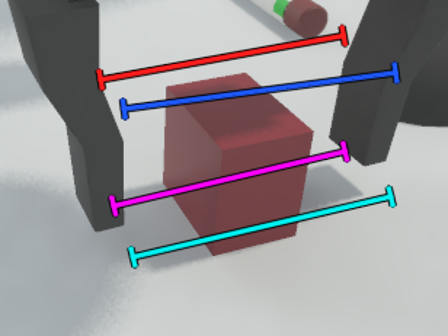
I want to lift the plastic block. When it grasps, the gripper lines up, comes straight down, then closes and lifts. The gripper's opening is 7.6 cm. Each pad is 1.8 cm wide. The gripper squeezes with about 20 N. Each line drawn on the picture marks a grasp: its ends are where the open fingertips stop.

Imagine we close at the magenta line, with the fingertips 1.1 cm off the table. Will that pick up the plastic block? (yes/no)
yes
